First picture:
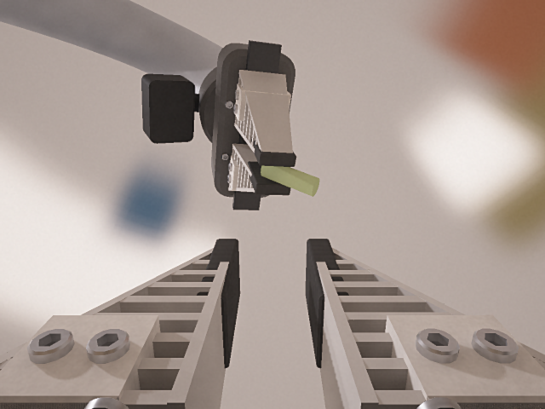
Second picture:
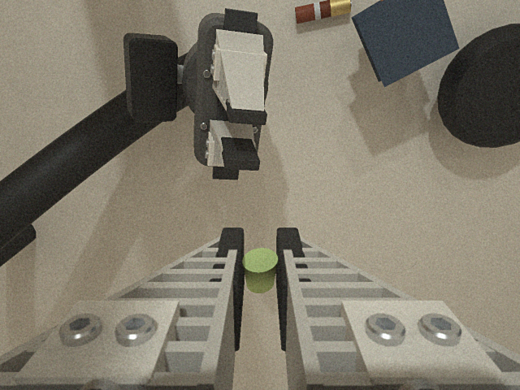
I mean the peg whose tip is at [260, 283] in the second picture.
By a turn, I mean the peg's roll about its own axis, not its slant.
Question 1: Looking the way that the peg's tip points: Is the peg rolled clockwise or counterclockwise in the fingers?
counterclockwise
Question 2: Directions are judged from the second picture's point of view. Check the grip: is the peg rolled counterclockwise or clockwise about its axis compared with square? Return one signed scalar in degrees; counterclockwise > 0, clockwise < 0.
8
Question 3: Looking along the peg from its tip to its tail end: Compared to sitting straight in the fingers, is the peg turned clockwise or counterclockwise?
clockwise
